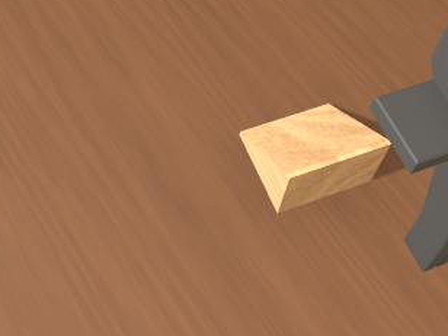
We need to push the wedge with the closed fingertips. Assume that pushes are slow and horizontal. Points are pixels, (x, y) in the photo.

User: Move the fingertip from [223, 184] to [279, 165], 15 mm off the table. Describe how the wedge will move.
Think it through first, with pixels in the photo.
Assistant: In the photo, it goes mostly right.
The center of mass is at [314, 155].
The push's line passes through the center of mass.
Pushing right, through the center of mass, slides it with almost no turn.
Answer: It slides along with almost no turn.
